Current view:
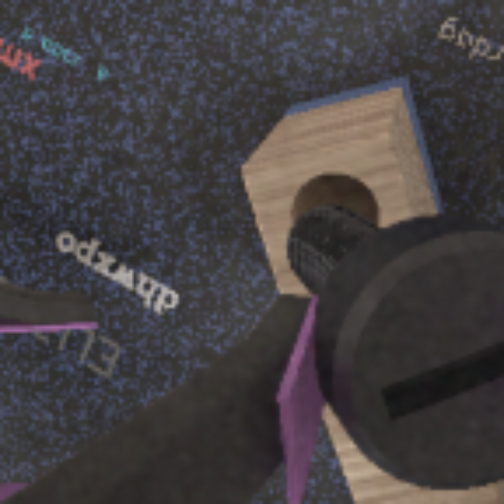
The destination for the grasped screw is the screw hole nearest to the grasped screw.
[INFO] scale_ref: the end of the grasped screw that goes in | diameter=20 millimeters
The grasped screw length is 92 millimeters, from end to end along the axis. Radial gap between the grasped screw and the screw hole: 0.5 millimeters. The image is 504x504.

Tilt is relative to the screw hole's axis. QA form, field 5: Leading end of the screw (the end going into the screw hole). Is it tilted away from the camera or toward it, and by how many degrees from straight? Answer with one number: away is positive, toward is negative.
13.7°
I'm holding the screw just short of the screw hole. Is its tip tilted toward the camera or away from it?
Away from the camera.
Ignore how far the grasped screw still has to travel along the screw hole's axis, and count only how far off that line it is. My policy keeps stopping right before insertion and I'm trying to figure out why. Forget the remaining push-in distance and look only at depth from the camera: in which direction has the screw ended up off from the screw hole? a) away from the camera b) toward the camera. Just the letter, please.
a
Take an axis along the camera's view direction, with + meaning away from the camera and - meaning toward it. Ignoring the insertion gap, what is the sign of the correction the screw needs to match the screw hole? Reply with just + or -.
-
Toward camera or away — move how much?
3.2 mm toward the camera.
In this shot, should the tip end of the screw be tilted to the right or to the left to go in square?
It should be tilted to the right.
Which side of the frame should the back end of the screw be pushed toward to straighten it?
Left
